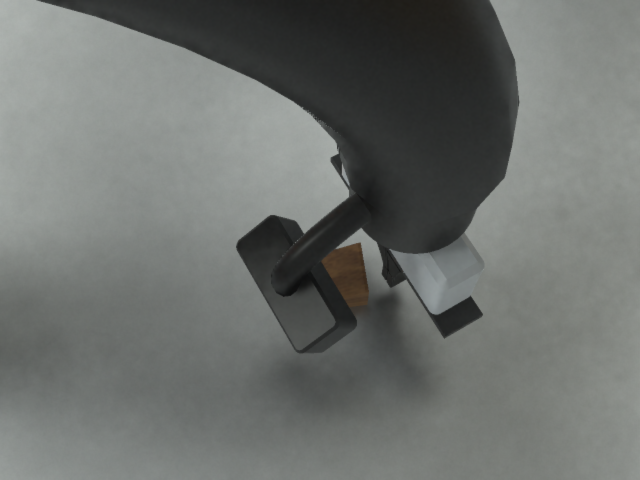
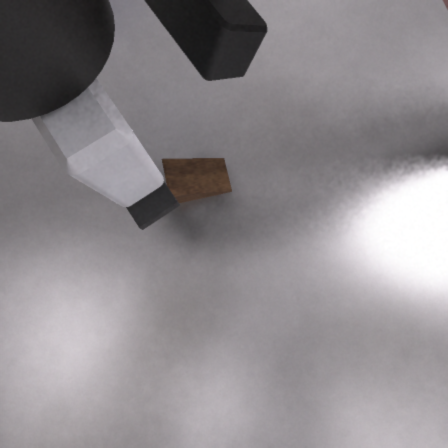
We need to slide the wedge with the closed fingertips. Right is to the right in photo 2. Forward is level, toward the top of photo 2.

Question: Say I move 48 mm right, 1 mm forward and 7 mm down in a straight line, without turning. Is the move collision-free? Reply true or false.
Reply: false
